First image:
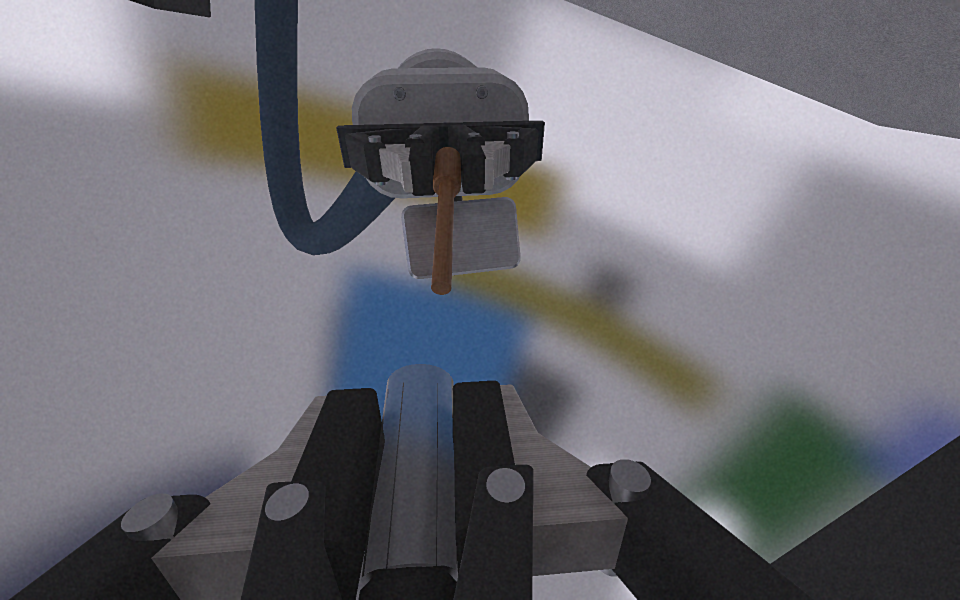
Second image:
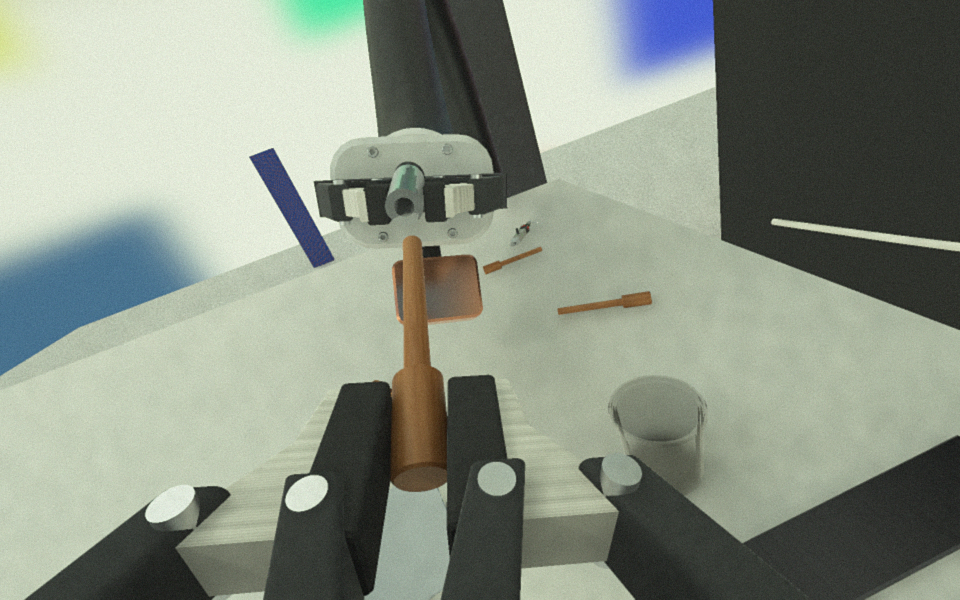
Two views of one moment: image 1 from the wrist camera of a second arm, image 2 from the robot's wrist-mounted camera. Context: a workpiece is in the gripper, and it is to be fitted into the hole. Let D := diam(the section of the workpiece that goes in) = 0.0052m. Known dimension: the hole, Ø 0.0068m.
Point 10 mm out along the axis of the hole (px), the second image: (402, 218)
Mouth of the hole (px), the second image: (404, 207)
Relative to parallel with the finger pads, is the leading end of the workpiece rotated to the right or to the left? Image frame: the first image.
Left
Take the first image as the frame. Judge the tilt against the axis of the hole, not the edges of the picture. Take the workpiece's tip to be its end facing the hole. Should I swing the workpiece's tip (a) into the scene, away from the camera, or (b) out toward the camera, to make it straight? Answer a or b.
b
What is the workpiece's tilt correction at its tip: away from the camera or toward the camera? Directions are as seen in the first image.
The tip needs 8° toward the camera.
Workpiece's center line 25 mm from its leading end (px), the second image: (414, 304)
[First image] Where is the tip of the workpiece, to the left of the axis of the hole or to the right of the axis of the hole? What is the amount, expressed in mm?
Right, 4.0 mm
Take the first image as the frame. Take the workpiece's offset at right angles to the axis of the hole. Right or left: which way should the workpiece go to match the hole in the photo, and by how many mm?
Left, 4.0 mm
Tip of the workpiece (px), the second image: (412, 243)
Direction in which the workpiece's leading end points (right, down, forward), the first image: [0.03, 0.75, -0.66]
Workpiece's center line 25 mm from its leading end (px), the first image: (444, 226)
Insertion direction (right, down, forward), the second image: [-0.11, -0.55, 0.83]
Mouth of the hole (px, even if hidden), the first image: (420, 385)
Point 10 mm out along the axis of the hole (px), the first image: (422, 346)
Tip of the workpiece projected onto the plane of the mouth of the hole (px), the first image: (441, 385)
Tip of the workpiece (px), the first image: (441, 288)
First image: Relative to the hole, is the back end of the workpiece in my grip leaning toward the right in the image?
Yes
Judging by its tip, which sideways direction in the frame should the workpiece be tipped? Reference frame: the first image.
Right
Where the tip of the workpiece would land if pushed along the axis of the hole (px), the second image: (416, 205)
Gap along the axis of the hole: 30.1 mm
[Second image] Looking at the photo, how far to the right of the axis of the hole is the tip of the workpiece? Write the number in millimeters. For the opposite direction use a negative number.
3.8
